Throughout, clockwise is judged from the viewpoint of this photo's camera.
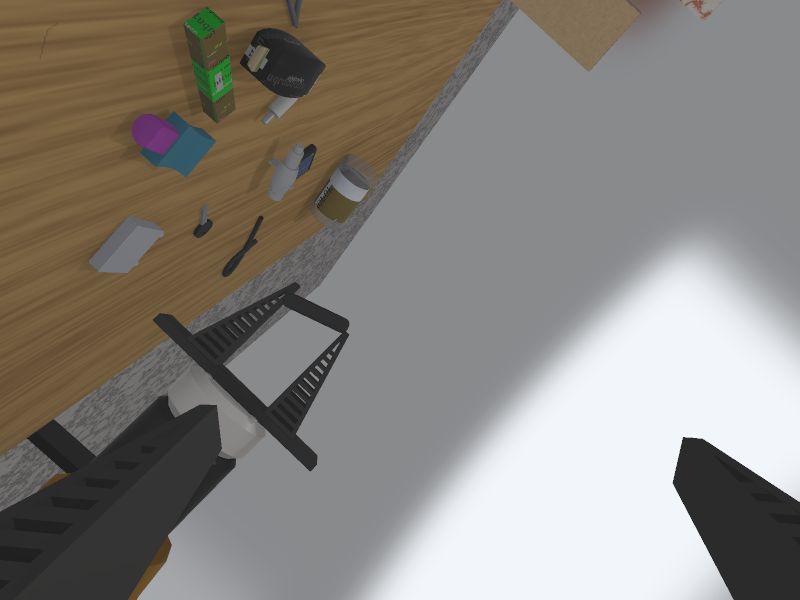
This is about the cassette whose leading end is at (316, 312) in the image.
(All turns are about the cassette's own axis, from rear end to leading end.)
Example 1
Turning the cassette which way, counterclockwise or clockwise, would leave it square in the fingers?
Clockwise
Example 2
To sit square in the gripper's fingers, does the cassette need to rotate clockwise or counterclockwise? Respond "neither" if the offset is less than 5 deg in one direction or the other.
Clockwise
